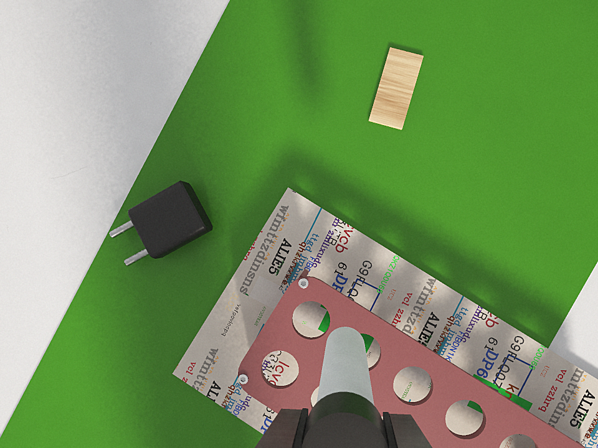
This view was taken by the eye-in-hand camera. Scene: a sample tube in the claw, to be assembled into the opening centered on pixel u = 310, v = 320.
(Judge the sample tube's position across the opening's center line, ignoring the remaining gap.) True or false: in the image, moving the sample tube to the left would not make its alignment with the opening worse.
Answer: True
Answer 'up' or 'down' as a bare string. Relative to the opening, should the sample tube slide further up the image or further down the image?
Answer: up
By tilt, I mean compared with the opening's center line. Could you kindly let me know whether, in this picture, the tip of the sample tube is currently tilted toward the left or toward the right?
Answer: The tip is tilted toward the right.
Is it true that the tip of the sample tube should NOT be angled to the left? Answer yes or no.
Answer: no
